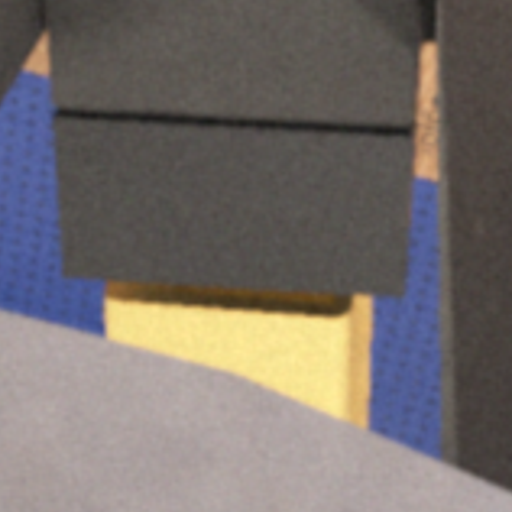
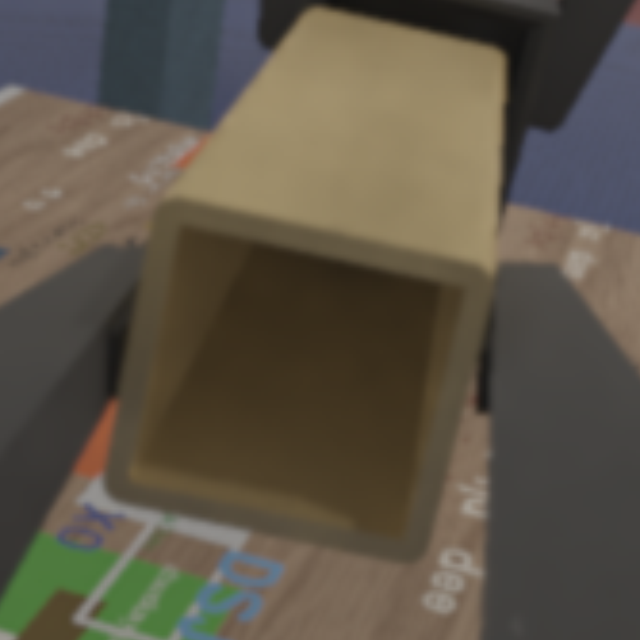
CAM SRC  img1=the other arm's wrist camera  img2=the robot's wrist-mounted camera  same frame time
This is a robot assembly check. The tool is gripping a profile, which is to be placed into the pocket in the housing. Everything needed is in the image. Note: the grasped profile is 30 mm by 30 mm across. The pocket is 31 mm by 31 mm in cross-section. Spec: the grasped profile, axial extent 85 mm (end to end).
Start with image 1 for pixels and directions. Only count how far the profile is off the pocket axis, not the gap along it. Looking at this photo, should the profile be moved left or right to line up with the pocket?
It should be moved right.
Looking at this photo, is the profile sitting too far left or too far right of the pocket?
It's sitting too far left.
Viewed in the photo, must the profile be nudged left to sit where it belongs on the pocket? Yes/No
No
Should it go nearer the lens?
Yes
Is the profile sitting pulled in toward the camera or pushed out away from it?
Pushed out away from the camera, 1.9 mm.
